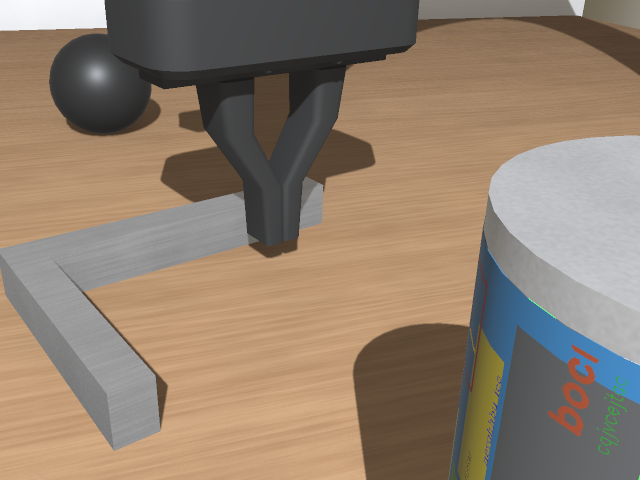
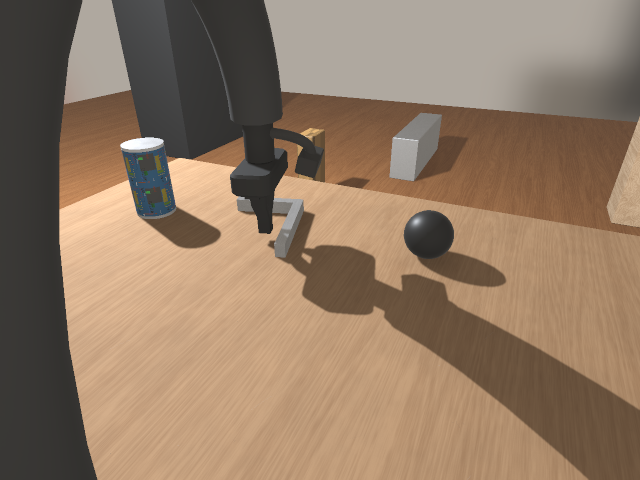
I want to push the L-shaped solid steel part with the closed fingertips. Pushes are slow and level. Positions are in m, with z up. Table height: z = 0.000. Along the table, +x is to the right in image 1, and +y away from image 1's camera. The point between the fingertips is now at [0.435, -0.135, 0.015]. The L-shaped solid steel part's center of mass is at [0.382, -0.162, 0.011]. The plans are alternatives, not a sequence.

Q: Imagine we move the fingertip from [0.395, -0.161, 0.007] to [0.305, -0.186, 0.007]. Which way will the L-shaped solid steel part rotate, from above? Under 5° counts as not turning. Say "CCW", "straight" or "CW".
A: straight

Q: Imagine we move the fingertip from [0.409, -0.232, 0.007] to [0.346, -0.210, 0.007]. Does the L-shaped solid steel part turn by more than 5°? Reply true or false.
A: true

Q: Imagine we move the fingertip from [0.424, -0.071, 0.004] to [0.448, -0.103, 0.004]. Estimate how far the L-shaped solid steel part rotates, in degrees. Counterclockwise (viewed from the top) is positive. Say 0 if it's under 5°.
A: -15

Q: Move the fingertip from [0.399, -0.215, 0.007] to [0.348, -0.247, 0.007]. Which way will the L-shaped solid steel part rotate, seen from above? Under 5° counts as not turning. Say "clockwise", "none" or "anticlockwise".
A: clockwise

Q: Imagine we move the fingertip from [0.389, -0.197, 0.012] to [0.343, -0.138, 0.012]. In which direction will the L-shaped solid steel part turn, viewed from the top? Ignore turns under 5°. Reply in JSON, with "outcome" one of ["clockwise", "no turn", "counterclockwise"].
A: {"outcome": "clockwise"}

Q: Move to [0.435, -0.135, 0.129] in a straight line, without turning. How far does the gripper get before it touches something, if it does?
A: All the way

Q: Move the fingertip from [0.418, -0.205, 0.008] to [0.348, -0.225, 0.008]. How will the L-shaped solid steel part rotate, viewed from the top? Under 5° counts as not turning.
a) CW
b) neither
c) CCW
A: a

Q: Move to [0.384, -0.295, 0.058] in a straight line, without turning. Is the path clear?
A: Yes.
